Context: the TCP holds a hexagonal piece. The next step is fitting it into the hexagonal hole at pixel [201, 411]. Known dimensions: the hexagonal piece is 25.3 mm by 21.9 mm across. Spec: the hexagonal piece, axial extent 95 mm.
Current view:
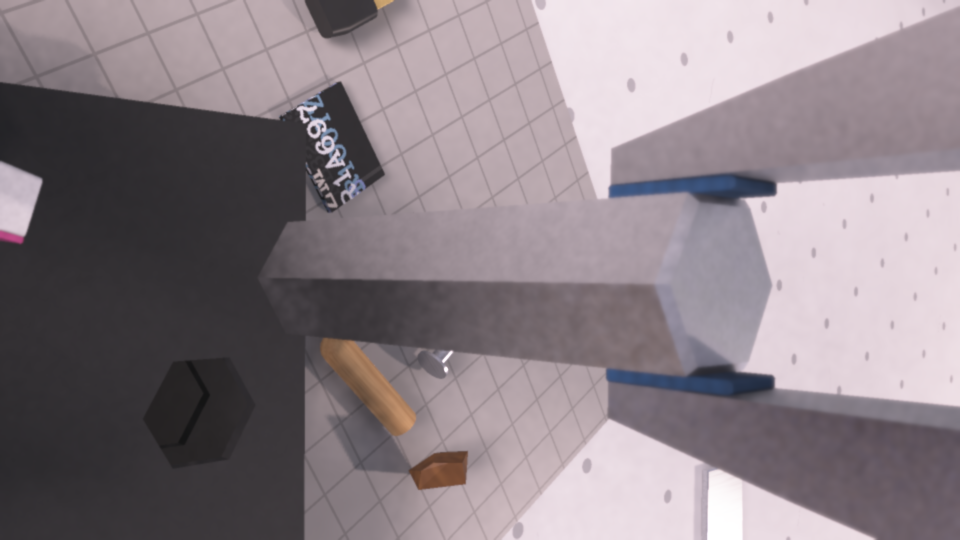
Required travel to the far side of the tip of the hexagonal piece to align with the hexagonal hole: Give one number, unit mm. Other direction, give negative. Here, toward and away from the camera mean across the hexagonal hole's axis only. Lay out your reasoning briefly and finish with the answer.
Tip at (311, 278), hexagonal hole at (201, 411)
Gap along the axis ≈ 27.6 mm
Pushed straight in, it lands at (241, 276)
Its miss has a component of 16.2 px to the far side
Scale that way ≈ 4.11 px/mm
Offset = 16.2 / 4.11 = 3.9 mm
Answer: -3.9
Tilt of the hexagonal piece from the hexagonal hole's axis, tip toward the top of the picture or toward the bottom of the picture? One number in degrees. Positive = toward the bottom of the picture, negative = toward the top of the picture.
0
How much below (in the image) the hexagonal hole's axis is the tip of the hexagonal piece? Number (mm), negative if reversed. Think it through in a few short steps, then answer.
Tip at (311, 278), hexagonal hole at (201, 411)
Gap along the axis ≈ 27.6 mm
Pushed straight in, it lands at (241, 276)
Its miss has a component of 139.7 px toward the top of the picture
Scale that way ≈ 4.56 px/mm
Offset = 139.7 / 4.56 = 30.6 mm
Answer: -30.6
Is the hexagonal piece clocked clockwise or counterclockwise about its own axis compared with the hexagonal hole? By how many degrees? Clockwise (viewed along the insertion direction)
1° clockwise
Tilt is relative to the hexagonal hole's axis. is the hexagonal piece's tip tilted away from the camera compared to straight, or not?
yes
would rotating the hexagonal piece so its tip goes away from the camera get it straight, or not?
no
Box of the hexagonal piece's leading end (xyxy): [264, 228, 355, 326]
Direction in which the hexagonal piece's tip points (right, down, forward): [-0.67, 0.00, 0.74]
